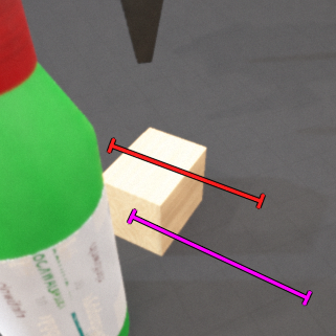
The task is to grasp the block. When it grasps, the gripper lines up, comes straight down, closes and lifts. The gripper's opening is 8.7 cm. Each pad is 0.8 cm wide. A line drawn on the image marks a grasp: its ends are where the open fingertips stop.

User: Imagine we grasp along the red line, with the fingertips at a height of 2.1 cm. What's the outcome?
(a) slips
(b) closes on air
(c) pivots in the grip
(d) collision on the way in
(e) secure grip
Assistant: e
